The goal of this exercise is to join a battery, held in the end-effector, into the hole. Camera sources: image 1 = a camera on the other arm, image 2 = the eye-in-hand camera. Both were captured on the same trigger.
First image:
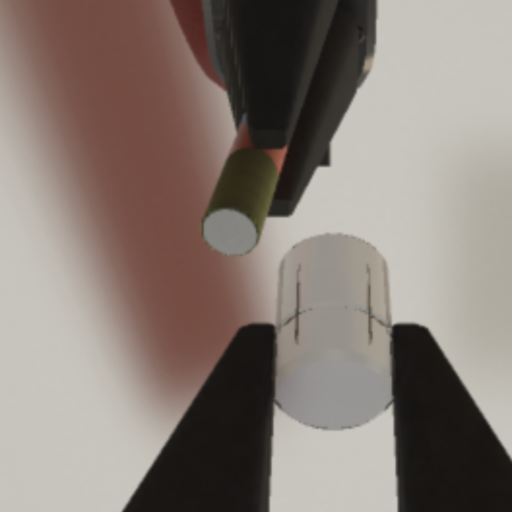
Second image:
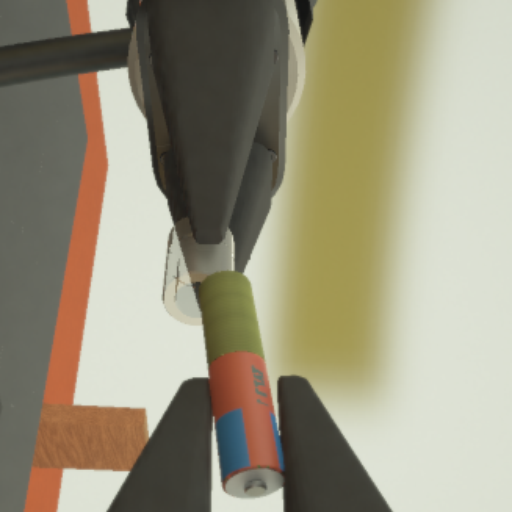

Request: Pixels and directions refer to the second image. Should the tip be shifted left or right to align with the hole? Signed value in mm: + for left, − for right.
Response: 6
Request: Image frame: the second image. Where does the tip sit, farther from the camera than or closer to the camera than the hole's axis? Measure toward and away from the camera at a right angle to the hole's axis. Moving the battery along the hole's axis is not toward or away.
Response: closer
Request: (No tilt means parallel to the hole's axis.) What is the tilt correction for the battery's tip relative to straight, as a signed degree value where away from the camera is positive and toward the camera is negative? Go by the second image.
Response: +6°
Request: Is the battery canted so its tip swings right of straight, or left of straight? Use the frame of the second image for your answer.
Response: Left
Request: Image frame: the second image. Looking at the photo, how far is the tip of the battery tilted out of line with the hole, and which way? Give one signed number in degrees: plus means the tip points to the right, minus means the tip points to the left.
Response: -7°
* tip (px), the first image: (230, 232)
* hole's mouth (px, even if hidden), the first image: (333, 274)
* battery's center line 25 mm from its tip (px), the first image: (255, 161)
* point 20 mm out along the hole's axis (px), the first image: (333, 193)
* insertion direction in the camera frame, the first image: [0.00, 0.74, -0.67]
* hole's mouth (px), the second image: (198, 300)
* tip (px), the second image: (224, 288)
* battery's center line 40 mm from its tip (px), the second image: (251, 462)
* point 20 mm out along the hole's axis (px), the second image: (195, 360)
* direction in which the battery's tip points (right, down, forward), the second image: [-0.12, -0.78, 0.61]
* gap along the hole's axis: 18 mm
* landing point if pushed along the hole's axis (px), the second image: (225, 235)
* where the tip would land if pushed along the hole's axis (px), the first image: (220, 306)
